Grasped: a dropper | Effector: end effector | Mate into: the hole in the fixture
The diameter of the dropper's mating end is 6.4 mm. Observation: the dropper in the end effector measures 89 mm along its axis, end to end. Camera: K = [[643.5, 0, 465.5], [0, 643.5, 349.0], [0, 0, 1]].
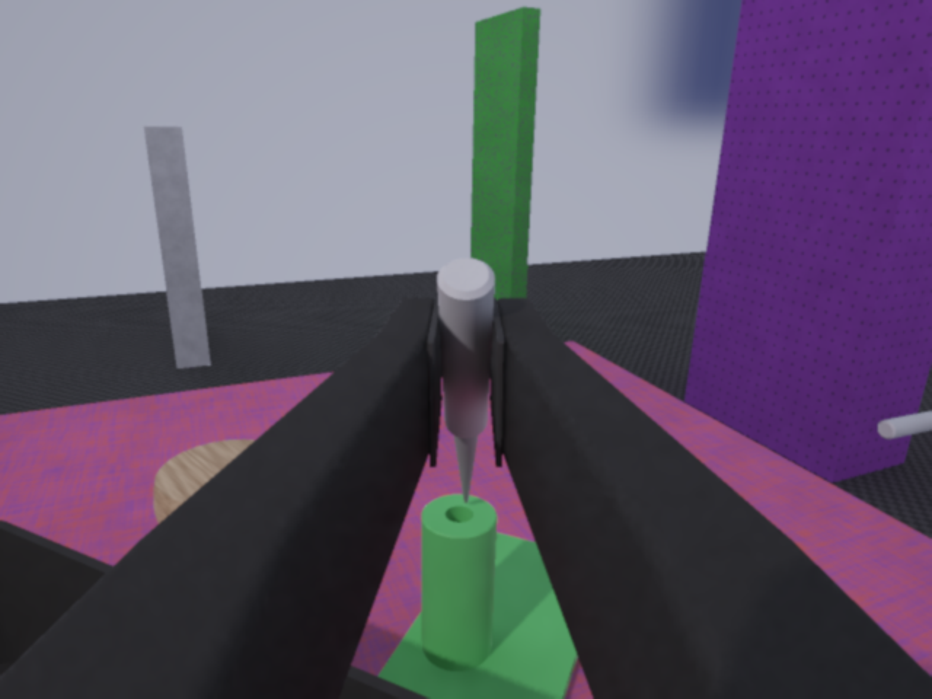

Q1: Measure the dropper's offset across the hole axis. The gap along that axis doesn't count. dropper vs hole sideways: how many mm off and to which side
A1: 1.8 mm, right

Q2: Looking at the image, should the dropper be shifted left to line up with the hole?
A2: Yes

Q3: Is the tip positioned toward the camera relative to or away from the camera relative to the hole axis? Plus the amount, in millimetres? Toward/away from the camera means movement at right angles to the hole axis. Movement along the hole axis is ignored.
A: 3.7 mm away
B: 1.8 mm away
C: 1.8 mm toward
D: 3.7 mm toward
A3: A

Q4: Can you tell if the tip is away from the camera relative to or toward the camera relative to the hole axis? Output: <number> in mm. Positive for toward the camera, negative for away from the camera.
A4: -3.7

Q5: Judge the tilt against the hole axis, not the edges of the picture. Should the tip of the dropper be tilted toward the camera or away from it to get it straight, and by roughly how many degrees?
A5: Toward the camera, 33.2°

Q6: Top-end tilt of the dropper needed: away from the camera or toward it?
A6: The top end needs tilting 33.2° away from the camera.

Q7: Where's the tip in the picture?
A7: (466, 501)

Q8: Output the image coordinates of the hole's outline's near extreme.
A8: (459, 522)

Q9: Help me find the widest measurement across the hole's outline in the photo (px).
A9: 29

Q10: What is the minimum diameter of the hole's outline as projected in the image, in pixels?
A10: 16

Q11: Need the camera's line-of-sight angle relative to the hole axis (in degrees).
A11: 56.3

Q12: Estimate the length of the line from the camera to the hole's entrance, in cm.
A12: 18.0 cm

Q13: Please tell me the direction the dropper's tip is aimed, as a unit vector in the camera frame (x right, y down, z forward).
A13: [0.00, 0.61, 0.79]

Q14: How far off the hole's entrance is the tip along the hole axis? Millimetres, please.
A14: 1.8 mm

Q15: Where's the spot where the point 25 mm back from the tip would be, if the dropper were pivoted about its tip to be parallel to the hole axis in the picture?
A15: (467, 418)

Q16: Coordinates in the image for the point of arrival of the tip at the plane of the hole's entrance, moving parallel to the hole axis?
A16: (465, 506)
